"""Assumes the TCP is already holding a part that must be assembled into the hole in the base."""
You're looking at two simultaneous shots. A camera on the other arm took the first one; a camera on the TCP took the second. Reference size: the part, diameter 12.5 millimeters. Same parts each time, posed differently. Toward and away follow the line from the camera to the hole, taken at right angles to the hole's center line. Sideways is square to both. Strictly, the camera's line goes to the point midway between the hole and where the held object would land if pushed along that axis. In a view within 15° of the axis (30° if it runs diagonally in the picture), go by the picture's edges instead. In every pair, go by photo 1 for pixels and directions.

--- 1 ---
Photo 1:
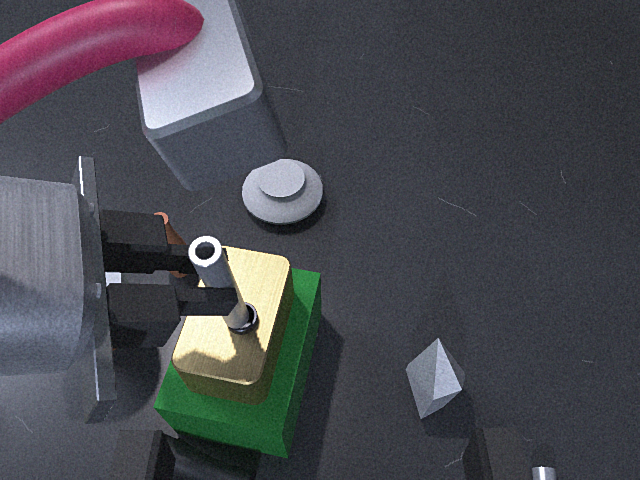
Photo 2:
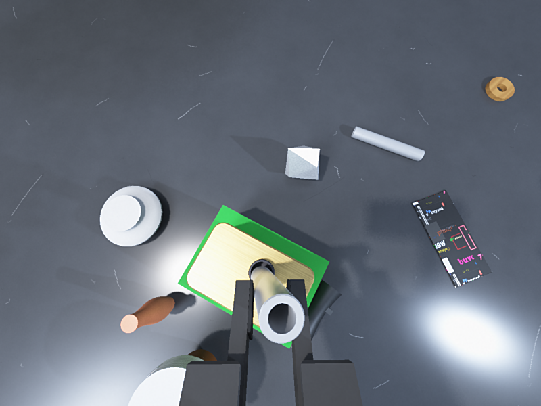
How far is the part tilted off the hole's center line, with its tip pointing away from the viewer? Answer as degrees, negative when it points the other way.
6

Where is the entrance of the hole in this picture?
(241, 315)

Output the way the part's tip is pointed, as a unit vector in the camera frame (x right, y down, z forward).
[0.02, 0.44, 0.90]

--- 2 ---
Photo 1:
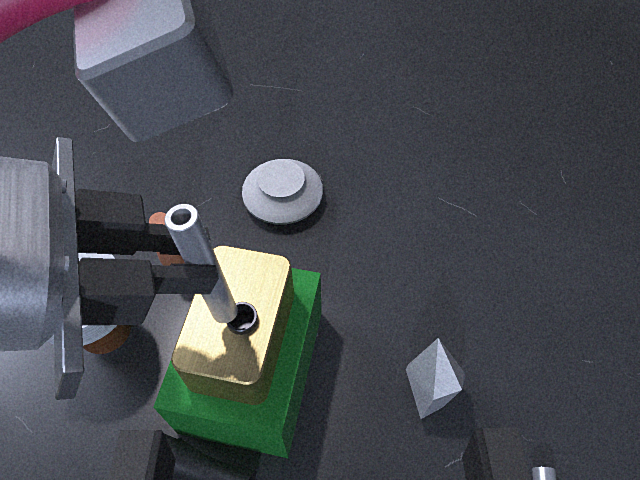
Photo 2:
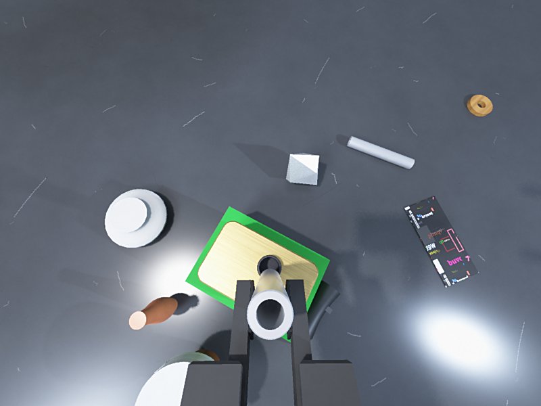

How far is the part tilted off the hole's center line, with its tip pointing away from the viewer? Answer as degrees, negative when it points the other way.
-2

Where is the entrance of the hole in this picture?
(241, 315)

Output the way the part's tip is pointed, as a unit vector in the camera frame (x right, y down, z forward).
[0.07, 0.56, 0.83]

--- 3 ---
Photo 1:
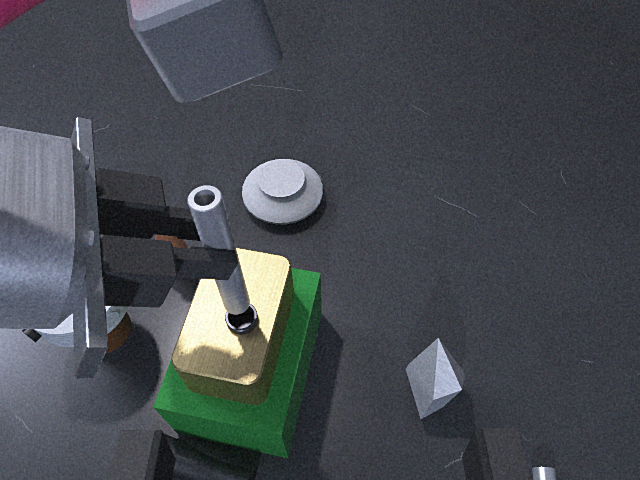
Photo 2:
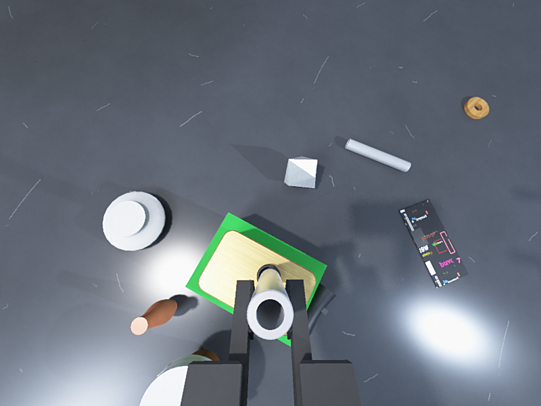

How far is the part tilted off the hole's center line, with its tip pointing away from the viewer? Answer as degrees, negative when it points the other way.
-3

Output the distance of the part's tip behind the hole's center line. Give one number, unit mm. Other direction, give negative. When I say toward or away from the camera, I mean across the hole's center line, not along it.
0.0

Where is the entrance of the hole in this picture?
(241, 315)

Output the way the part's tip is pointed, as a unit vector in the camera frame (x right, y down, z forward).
[0.03, 0.58, 0.81]

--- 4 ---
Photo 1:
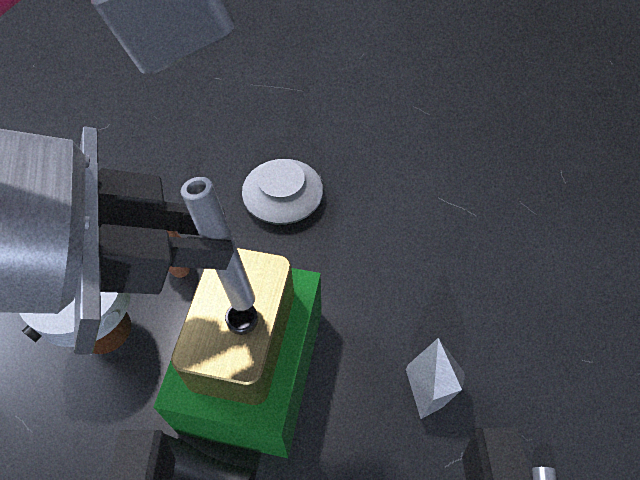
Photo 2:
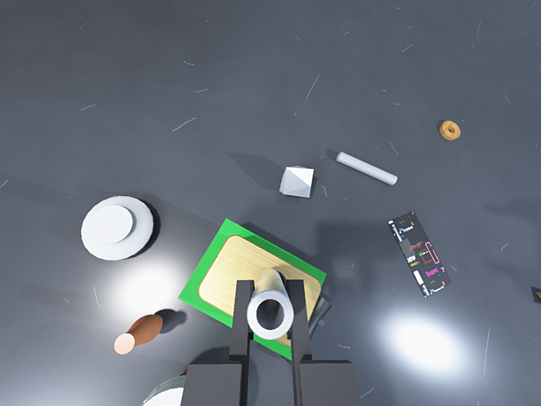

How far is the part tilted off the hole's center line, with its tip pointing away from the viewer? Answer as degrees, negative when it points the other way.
-9

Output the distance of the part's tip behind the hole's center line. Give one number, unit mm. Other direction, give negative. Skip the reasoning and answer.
3.9

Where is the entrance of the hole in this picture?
(241, 315)

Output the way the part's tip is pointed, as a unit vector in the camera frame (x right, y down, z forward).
[0.13, 0.64, 0.76]

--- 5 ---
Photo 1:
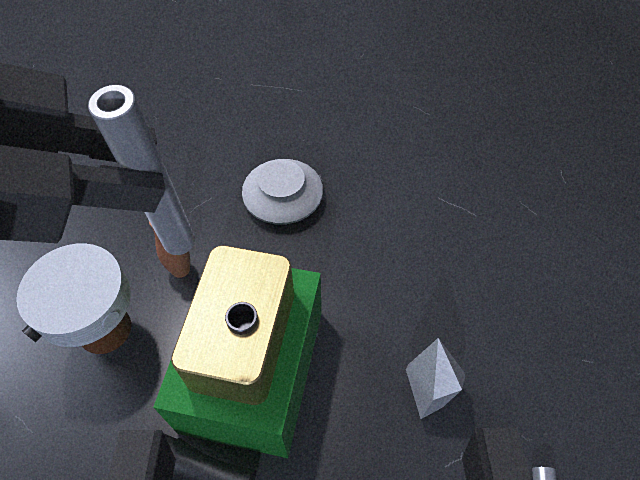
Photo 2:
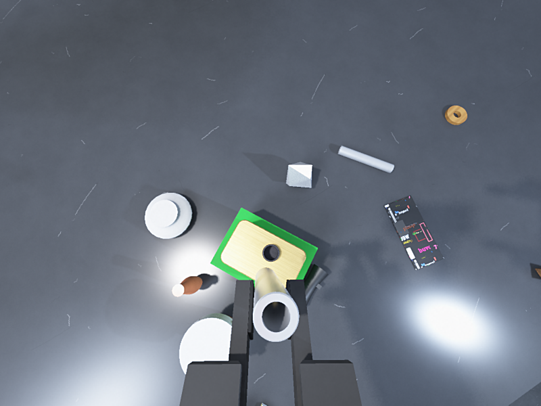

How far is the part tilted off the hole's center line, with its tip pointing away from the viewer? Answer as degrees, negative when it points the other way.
3

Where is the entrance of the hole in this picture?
(241, 315)

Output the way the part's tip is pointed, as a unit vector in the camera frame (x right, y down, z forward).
[0.02, 0.49, 0.87]

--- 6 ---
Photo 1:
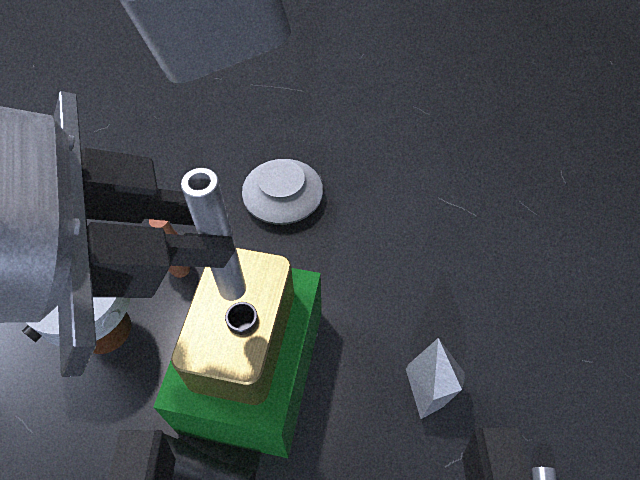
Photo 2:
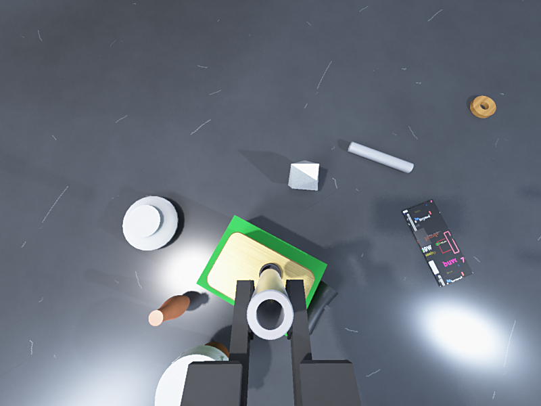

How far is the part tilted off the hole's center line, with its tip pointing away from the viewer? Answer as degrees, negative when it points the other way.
0

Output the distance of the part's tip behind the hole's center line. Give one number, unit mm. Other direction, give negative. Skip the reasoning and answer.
0.0

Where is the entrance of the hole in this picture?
(241, 315)

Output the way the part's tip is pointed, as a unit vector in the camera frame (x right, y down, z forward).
[0.01, 0.54, 0.84]
